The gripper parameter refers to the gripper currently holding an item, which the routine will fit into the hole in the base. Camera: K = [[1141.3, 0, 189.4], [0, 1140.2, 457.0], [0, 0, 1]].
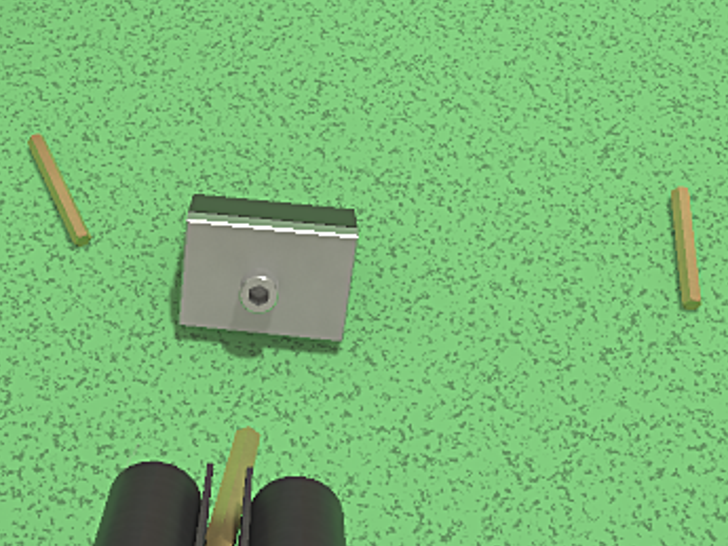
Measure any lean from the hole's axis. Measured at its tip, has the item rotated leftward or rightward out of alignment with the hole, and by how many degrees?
Rightward, 4.5°
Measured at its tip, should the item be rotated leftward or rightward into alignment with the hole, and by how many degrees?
Leftward, 4.5°
